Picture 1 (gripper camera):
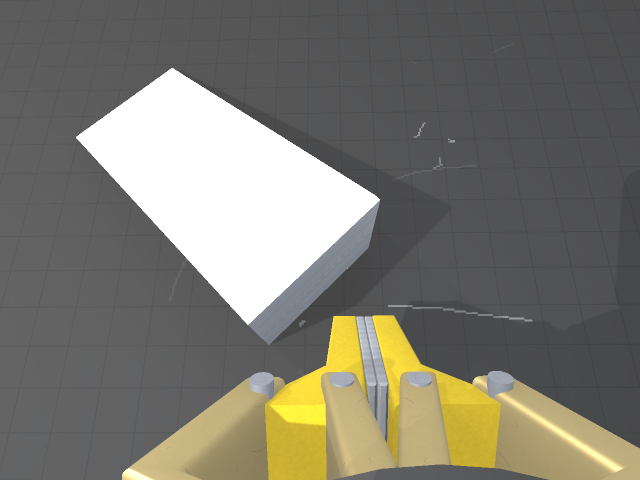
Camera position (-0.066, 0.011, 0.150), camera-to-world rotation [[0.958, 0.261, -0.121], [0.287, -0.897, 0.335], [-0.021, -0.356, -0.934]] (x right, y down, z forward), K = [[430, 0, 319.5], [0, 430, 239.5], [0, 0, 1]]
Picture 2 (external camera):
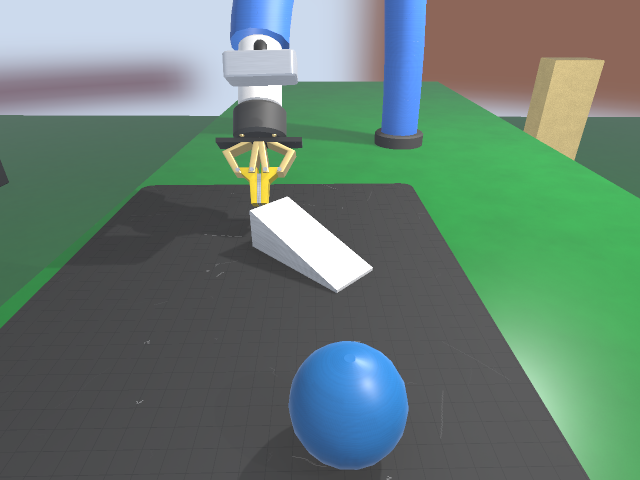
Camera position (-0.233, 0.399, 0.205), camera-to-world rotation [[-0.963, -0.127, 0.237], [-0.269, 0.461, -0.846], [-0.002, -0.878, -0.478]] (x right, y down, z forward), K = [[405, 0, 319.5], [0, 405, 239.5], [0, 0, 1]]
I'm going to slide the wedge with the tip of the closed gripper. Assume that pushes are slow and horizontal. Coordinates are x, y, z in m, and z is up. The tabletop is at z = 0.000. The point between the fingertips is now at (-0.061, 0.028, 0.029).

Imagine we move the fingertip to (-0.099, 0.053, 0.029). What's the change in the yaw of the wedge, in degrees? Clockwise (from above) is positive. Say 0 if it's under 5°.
0

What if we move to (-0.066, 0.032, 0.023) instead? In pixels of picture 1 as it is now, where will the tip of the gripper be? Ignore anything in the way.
(351, 331)

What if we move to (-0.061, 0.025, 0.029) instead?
(361, 355)

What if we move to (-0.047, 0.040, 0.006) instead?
(411, 331)
